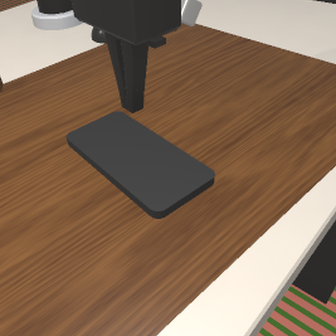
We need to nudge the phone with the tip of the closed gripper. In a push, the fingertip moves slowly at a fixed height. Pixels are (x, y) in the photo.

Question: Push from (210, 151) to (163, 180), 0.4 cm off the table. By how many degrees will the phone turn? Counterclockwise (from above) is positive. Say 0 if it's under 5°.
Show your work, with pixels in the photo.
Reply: In the photo, it goes mostly left.
The center of mass is at (134, 156).
The push's line passes below the center of mass.
Pushing left, below the center of mass, turns it clockwise.
Answer: -26
